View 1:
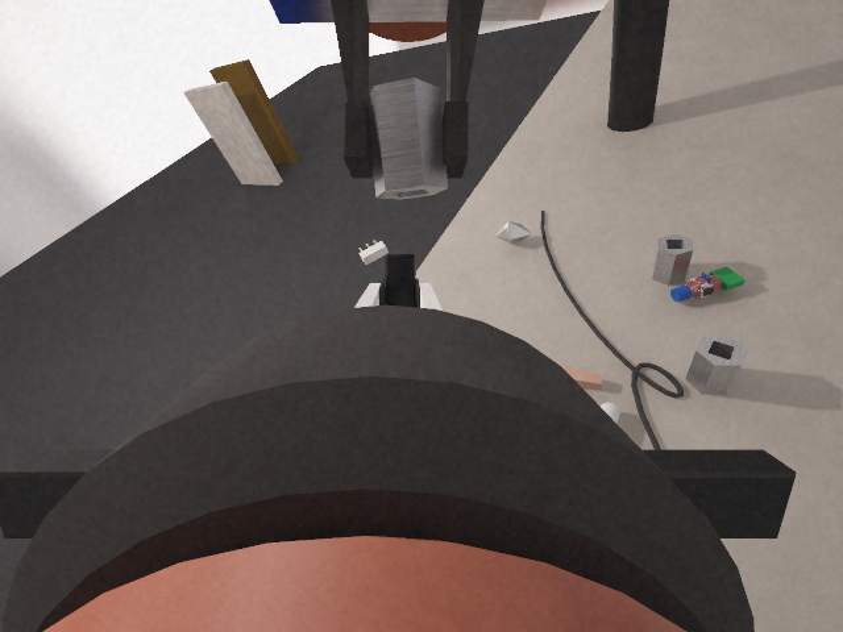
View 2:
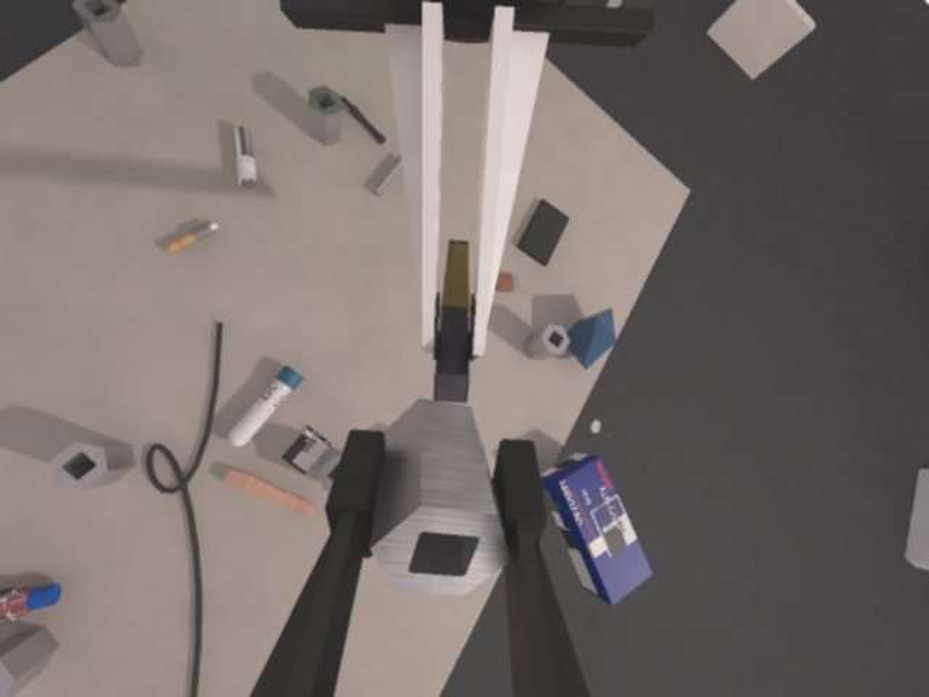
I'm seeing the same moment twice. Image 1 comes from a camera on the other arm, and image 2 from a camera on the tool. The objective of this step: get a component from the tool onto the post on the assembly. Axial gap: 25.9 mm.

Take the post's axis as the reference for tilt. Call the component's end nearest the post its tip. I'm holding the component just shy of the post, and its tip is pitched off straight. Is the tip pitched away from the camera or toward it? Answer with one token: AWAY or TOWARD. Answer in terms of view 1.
AWAY
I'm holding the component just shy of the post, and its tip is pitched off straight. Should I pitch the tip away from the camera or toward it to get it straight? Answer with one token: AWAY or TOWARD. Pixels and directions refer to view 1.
TOWARD
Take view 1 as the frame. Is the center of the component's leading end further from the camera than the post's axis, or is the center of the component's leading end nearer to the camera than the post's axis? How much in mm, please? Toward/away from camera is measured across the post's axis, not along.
nearer, 1 mm
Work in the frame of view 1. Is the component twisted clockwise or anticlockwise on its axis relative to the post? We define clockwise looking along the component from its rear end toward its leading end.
clockwise
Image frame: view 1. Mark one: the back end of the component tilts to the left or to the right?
left
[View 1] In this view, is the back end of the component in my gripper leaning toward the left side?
Yes
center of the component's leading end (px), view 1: (411, 193)
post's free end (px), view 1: (401, 255)
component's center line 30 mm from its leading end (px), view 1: (404, 119)
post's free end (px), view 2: (451, 390)
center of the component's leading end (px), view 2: (434, 438)
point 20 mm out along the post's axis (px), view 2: (449, 429)
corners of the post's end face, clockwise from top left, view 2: (436, 377), (467, 379), (464, 402), (435, 400)
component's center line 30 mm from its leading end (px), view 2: (440, 519)
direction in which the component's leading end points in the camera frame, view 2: [-0.10, -0.45, 0.89]
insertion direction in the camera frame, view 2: [0.01, -0.54, 0.84]
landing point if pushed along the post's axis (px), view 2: (439, 386)
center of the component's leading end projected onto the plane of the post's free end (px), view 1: (410, 255)
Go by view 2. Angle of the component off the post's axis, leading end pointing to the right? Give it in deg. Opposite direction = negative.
-6
